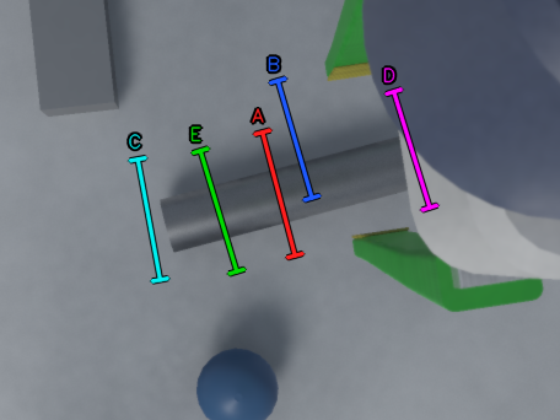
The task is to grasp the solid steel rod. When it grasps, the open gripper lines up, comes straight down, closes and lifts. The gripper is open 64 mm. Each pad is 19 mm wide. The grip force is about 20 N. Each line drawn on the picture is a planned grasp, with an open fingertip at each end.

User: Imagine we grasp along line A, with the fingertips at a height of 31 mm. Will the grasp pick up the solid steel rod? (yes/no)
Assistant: no
